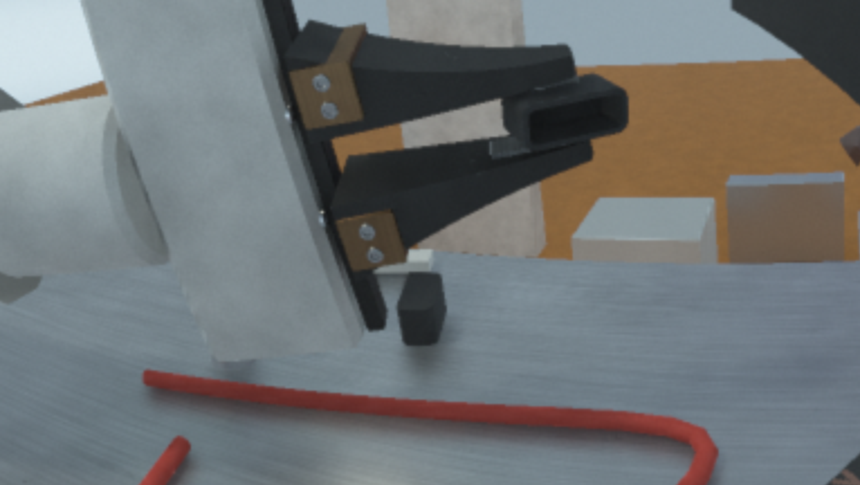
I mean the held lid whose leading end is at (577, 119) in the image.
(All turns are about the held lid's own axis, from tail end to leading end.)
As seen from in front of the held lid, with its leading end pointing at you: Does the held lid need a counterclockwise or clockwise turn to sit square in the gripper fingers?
Counterclockwise
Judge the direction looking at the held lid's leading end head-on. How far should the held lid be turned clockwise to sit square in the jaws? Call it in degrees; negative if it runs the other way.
-9
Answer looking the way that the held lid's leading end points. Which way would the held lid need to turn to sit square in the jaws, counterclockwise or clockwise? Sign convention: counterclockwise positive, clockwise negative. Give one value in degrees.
-9
